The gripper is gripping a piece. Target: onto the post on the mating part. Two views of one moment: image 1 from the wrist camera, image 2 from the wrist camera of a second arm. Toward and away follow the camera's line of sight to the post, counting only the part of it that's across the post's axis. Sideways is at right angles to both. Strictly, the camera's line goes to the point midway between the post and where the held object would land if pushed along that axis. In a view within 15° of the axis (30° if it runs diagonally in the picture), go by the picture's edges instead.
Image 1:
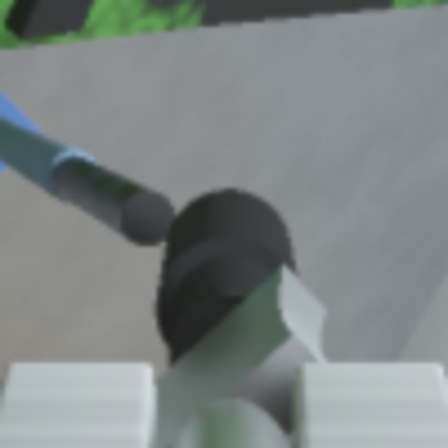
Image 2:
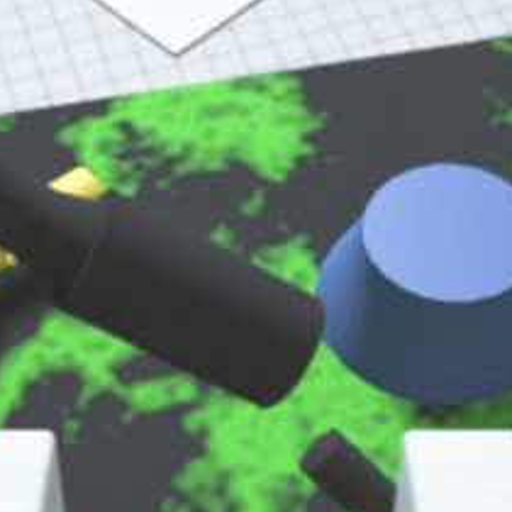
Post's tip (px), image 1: [148, 219]
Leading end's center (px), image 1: [228, 250]
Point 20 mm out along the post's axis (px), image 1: [196, 246]
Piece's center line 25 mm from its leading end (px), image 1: [229, 319]
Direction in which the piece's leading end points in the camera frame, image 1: [0.00, -0.31, 0.95]
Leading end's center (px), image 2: [291, 354]
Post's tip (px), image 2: [319, 450]
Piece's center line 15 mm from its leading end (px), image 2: [152, 283]
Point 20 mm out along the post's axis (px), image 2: [175, 318]
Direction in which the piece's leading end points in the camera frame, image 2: [0.85, 0.40, 0.35]
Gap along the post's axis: 10.1 mm
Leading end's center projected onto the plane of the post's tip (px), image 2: [362, 421]
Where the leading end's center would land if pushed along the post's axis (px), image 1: [202, 236]
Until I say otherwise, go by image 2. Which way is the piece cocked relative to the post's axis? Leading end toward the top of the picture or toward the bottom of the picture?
Up
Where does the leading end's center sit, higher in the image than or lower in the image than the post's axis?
Higher
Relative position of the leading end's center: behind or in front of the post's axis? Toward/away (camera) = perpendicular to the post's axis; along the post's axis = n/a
In front
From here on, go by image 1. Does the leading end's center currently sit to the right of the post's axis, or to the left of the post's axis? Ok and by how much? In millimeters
5.5 mm right
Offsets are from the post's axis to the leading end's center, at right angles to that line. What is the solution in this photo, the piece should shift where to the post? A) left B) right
A
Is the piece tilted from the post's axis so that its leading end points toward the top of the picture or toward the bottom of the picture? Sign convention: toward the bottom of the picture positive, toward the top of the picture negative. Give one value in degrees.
-4
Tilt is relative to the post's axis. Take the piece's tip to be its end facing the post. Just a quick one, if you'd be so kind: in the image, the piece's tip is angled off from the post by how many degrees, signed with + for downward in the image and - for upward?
-4°
